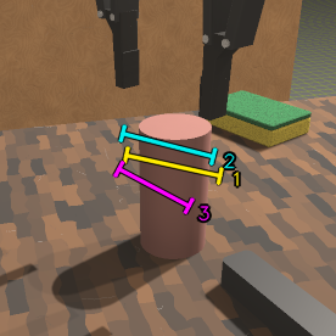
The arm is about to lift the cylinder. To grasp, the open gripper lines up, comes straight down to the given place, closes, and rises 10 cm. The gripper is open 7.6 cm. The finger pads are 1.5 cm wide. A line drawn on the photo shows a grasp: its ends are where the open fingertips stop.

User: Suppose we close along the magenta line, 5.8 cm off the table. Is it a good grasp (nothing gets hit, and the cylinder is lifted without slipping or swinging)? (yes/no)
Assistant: no
